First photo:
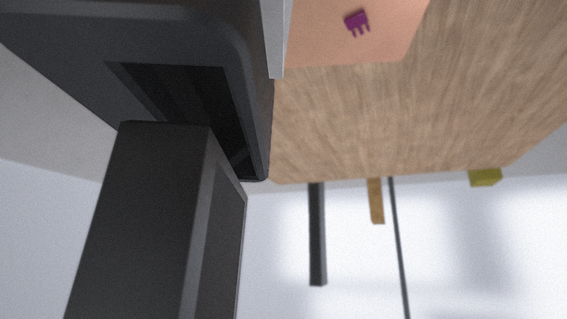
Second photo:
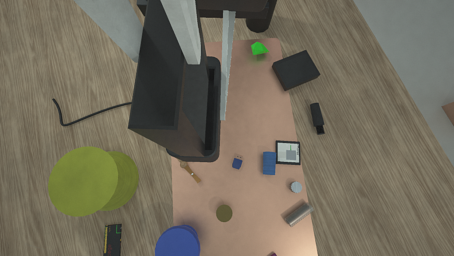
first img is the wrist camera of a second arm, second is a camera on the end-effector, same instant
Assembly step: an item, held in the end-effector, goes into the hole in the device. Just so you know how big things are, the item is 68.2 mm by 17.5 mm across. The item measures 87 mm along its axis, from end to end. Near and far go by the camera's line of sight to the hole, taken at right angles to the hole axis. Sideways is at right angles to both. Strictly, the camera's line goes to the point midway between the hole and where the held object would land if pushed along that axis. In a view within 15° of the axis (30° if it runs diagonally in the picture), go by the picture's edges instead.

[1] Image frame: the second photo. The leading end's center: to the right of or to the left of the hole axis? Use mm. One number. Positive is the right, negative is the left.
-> -5.9

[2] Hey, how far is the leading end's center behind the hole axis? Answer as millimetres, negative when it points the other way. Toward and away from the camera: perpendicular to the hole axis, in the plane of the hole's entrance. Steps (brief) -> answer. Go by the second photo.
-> The second photo: leading end at [196, 112], hole at [201, 105]
The first photo: leading end at [209, 170], hole at [215, 146]
Let g be the gap along the axis, d the offset away from the second photo's camera, and s the offset to the right in the second photo
s ≈ -5.9 mm
In the second photo it looks -3.8 mm out along the axis: 0.36 g + 0.93 d + 0.04 s = -3.8
In the first photo it looks 7.9 mm out along the axis: 0.93 g - 0.27 d - 0.24 s = 7.9
Solving: g = 5.3 mm, d = -5.9 mm
Answer: -5.9
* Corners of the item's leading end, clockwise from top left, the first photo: [130, 119], [206, 123], [245, 194], [210, 192]
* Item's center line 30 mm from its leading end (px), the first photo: [193, 273]
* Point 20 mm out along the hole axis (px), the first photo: [204, 214]
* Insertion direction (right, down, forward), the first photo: [0.05, -0.94, 0.34]
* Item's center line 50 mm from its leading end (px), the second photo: [182, 84]
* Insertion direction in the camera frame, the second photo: [0.01, 0.24, 0.97]
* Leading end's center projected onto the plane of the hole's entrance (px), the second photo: [197, 114]
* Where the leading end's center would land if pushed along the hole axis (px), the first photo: [211, 155]
